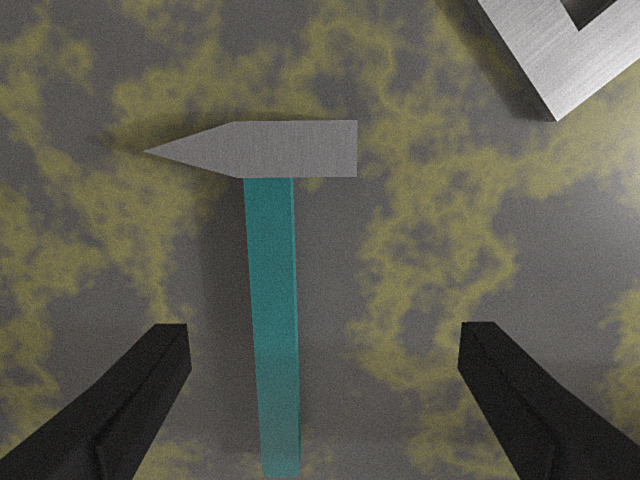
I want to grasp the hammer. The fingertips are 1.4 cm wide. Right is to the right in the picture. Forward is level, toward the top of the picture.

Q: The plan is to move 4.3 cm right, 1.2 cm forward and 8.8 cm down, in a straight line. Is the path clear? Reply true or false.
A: true

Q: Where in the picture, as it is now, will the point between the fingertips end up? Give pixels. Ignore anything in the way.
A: (414, 224)

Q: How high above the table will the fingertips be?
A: 3.8 cm

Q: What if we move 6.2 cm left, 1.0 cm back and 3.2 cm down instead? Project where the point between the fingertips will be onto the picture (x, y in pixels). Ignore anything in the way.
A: (150, 322)

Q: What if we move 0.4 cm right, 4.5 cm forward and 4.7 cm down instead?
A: (334, 160)
